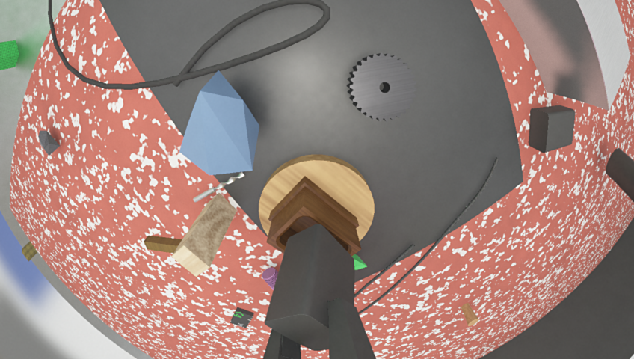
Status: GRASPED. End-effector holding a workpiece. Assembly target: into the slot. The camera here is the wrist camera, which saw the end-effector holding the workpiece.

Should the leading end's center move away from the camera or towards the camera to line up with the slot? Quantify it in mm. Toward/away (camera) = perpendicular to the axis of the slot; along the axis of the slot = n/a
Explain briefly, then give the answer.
Leading end at [321, 251], slot at [314, 246]
Gap along the axis ≈ 8.5 mm
Pushed straight in, it lands at [321, 242]
Its miss has a component of 4.0 px towards the camera
Scale that way ≈ 1.16 px/mm
Offset = 4.0 / 1.16 = 3.4 mm
=> Away, 3.4 mm

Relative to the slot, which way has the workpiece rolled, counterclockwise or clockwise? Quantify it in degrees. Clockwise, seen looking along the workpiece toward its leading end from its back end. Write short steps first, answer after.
Across its leading end, its midline runs from [305, 258] to [339, 243]
Matched to the slot, that would run from [308, 260] to [336, 240]
So it's rolled about 10° clockwise
=> Clockwise, 10 degrees

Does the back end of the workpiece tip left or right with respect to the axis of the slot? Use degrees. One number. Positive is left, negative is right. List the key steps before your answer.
Leading end at [321, 251]
50 mm back along its center line: [312, 323]
If it were straight, that would be at [325, 320]
The difference has a component of 13.4 px left
At about 2.13 px/mm, that's 13.4 / 2.13 = 6.3 mm
Its back end leans asin(6.3 / 50) = 7° that way, so its leading end points right
=> 7

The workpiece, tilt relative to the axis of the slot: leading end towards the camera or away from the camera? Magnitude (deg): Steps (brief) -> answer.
If it were straight, the workpiece would be seen about 42° from end-on
It's seen about 47° from end-on
Its back end leans 47 - 42 = 5° away from the camera, so its leading end points towards the camera
=> Towards, 5 degrees

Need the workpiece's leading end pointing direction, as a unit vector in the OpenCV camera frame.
[0.11, -0.49, 0.86]

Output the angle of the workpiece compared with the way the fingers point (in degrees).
8 degrees
